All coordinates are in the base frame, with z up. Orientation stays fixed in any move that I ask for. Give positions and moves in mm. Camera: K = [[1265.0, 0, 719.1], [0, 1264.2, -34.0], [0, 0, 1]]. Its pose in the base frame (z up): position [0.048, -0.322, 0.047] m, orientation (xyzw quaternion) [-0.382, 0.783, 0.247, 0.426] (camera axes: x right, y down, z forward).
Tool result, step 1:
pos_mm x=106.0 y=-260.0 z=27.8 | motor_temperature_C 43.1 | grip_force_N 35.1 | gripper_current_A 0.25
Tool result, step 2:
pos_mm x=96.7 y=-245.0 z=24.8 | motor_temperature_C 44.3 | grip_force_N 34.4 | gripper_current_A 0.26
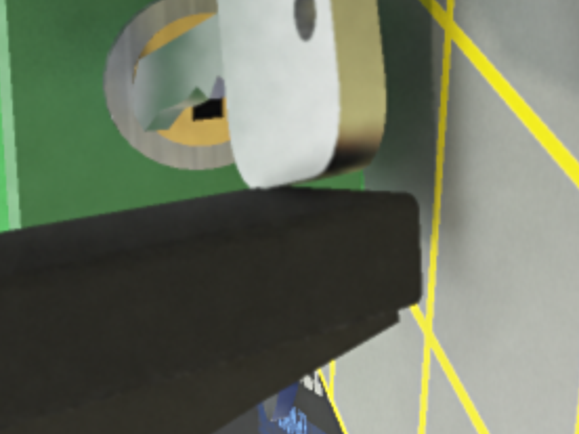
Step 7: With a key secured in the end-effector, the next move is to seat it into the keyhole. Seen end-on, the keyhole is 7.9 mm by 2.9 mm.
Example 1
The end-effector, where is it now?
x=96.7 y=-245.0 z=24.8
